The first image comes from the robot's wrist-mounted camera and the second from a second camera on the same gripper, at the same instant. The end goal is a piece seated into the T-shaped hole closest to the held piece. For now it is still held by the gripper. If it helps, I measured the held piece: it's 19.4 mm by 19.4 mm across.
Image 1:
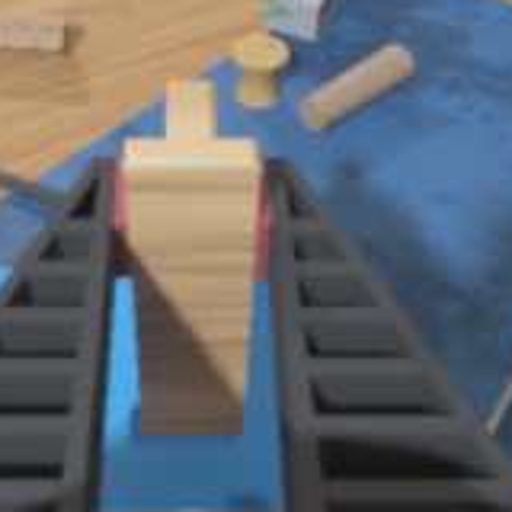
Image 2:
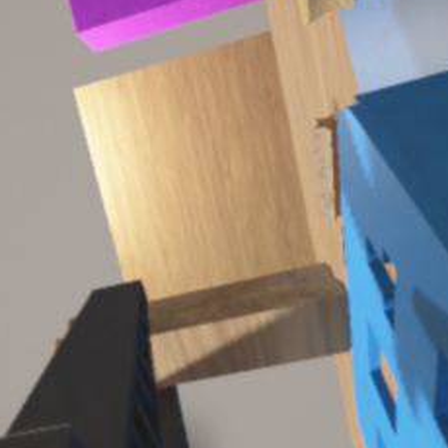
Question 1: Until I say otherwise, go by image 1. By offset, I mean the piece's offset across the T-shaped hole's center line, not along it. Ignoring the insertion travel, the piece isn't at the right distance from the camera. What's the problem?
It's too close to the camera.
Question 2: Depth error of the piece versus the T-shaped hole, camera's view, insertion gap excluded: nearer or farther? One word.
nearer
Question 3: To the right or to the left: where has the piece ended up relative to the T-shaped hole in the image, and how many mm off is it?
To the right, 1.9 mm
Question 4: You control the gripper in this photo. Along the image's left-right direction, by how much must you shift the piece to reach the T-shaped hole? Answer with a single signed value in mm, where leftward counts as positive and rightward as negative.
+1.9 mm
